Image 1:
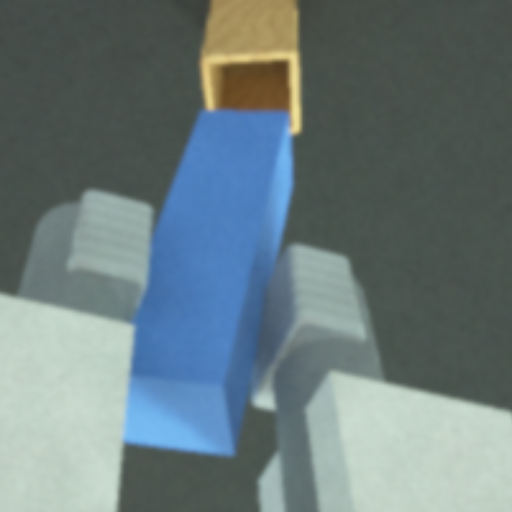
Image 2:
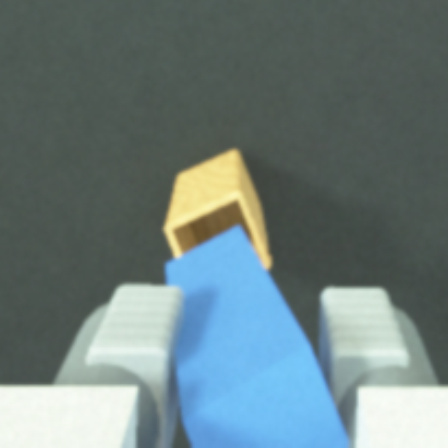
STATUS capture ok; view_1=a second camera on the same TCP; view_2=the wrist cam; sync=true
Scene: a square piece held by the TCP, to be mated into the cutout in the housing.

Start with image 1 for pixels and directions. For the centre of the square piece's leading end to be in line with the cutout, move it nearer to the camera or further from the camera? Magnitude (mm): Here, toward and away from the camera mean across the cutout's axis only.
0.1 mm further
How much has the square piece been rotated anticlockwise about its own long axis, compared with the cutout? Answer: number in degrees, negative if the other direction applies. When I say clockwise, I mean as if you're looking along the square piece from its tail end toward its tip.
0
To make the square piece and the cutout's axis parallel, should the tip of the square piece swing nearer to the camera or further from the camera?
further
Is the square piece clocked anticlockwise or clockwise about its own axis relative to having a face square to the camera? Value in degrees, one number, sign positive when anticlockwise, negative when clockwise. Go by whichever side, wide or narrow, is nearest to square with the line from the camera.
+18
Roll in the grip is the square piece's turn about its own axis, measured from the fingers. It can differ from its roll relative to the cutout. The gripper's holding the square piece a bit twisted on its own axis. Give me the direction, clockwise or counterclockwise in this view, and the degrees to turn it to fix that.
Clockwise, 26°
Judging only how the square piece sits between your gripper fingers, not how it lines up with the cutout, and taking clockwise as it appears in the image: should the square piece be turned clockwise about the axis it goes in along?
Yes
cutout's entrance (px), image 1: x=251, y=97
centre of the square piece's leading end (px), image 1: x=248, y=147
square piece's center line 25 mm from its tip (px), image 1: x=219, y=245
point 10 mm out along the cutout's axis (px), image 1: x=249, y=125
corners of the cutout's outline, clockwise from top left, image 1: x=207, y=63, x=290, y=58, x=292, y=129, x=215, y=132
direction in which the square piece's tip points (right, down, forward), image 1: [0.21, -0.68, 0.70]
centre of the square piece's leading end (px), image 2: x=218, y=282
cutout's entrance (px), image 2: x=218, y=246
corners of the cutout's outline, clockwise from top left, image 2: x=171, y=229, x=238, y=198, x=264, y=264, x=198, y=296
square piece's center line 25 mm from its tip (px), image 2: x=236, y=335
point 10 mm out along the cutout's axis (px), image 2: x=218, y=266
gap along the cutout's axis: 17.2 mm
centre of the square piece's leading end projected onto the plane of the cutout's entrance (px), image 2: x=218, y=247
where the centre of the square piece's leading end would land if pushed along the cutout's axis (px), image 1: x=251, y=96
